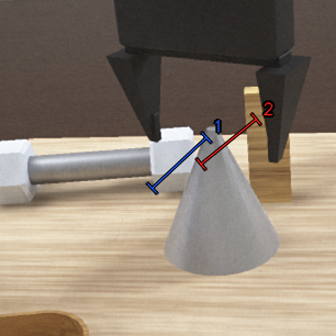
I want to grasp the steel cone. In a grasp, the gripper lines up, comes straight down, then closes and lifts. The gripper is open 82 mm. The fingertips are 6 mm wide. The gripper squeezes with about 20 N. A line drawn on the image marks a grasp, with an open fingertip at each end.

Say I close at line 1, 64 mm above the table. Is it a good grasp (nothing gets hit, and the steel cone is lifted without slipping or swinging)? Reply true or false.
false
